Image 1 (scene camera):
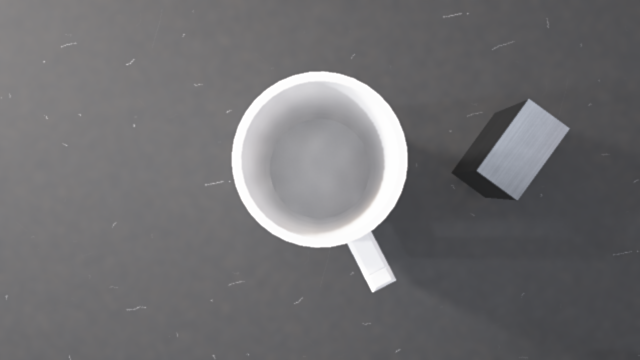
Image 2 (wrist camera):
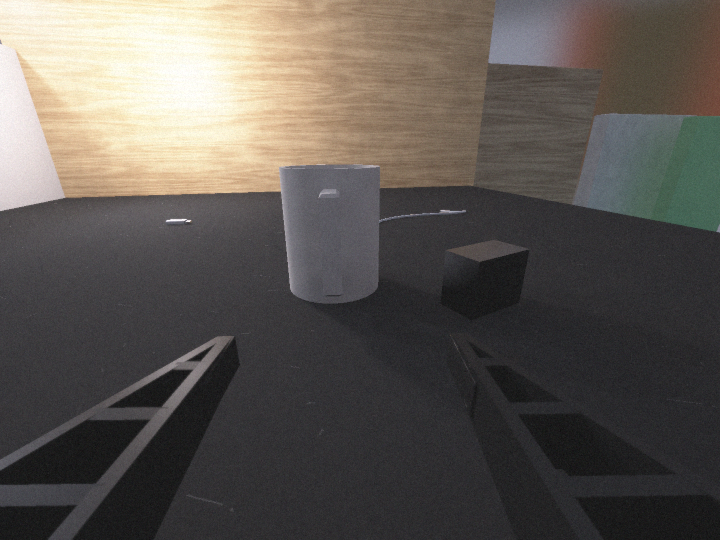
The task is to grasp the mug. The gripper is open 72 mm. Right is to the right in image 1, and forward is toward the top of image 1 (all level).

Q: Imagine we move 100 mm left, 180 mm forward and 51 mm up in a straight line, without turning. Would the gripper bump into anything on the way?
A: Yes.
